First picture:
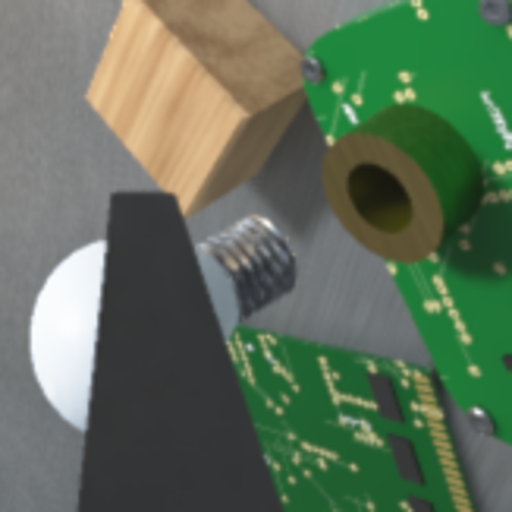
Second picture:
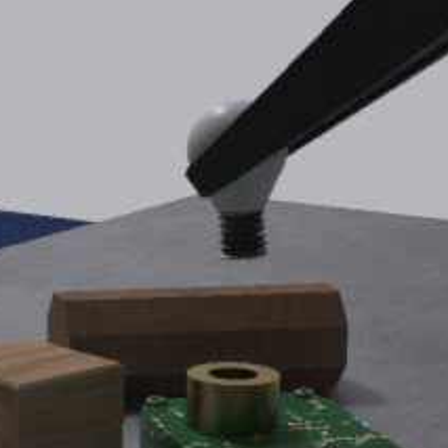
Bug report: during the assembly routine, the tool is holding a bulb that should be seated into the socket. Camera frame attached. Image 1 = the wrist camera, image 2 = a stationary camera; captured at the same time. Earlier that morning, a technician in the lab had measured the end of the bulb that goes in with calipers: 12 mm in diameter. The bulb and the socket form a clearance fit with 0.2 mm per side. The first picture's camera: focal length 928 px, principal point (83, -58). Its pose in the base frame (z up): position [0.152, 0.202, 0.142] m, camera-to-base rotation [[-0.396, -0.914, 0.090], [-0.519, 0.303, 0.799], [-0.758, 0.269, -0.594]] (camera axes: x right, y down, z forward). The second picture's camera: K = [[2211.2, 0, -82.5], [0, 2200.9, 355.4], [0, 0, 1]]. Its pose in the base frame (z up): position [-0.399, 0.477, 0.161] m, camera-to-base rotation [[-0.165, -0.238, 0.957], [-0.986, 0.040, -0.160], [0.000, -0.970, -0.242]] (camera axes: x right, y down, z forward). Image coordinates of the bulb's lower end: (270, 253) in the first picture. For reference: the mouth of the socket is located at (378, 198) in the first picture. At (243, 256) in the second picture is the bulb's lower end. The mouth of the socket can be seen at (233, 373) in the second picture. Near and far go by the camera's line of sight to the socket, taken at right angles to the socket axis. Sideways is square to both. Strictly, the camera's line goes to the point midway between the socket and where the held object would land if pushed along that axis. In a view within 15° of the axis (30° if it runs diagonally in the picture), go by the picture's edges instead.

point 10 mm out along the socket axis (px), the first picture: (343, 225)
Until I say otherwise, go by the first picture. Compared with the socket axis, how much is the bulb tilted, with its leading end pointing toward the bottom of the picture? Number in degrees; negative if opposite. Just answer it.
+5
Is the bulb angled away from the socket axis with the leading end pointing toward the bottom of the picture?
yes
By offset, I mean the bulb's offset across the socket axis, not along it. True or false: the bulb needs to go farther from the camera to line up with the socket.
True
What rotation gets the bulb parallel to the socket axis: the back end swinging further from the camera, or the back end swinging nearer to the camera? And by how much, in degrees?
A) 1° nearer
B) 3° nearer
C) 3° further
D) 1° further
B
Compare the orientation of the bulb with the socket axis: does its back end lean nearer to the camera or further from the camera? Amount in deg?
3° further
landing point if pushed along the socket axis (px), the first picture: (381, 171)
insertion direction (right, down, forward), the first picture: [0.76, -0.27, 0.59]
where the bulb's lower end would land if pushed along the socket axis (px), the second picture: (239, 368)
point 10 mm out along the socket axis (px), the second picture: (234, 334)
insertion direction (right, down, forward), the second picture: [0.00, 0.97, 0.24]
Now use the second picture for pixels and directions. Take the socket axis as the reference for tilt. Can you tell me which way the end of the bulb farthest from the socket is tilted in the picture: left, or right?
Left
